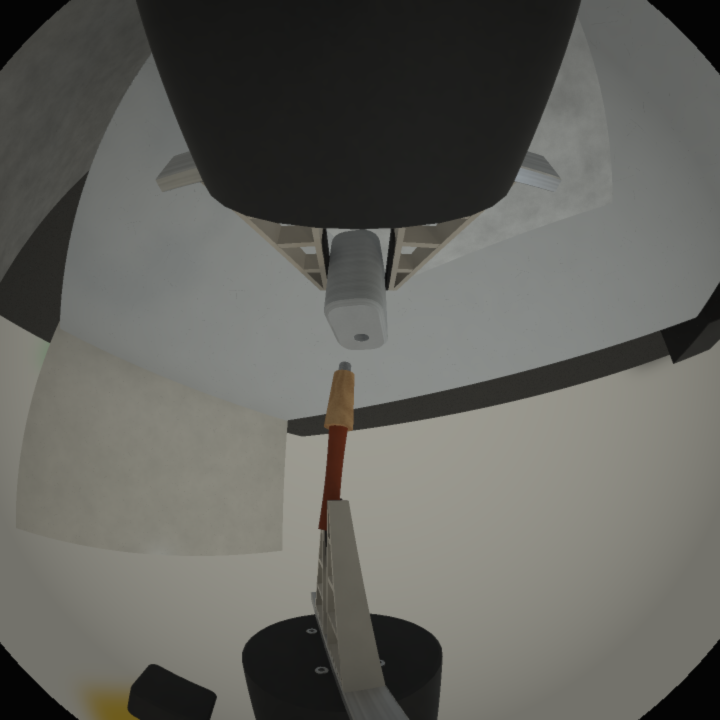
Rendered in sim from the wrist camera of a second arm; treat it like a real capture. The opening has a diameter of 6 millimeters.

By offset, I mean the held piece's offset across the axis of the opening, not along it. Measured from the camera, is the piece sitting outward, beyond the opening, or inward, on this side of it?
Outward
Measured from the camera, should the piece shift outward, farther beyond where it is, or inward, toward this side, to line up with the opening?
Inward
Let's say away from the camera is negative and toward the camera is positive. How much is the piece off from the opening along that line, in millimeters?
-22.1 mm
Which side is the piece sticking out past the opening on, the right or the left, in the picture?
left
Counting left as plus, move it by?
-6.5 mm
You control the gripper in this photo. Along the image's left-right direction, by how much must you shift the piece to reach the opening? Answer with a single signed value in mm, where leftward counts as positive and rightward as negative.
-6.5 mm
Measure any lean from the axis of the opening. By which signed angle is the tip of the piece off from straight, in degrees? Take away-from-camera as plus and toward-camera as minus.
+2.6°
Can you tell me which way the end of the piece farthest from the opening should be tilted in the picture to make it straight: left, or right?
Right
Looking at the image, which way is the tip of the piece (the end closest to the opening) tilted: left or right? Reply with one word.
right
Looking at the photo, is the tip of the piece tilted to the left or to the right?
To the right.
